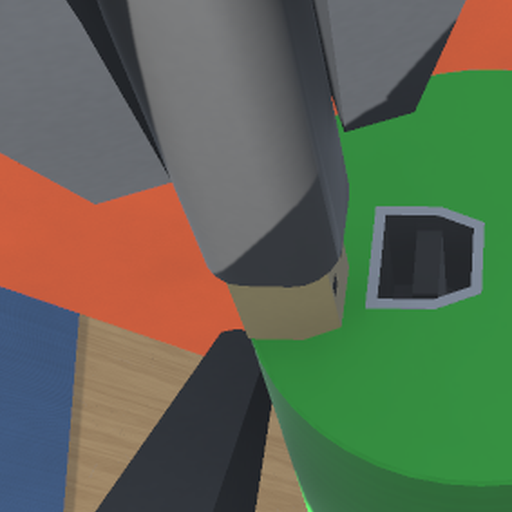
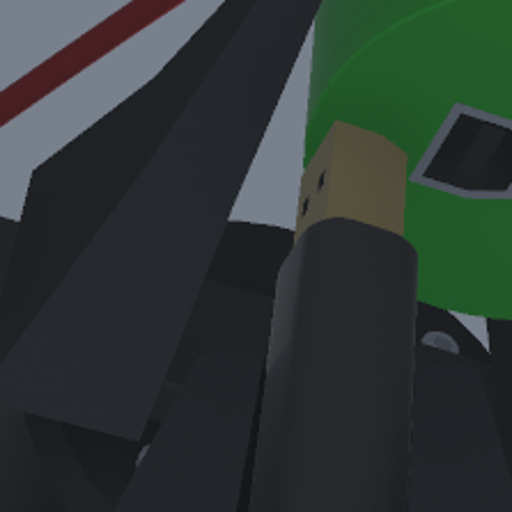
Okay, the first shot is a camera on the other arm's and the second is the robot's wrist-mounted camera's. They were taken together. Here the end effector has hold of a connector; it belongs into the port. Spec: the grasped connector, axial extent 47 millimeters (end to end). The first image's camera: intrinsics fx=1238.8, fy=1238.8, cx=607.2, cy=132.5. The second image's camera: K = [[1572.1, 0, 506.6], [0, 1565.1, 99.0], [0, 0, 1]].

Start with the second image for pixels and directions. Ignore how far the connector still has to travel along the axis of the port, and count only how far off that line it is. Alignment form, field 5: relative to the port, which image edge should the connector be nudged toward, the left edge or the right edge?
Right edge
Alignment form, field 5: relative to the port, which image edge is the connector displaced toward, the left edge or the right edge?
Left edge
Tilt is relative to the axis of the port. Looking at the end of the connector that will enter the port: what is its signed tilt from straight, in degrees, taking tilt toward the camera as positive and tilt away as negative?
3°
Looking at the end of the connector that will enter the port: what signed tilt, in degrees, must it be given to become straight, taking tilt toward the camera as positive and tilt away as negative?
-3°
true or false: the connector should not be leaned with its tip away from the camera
false
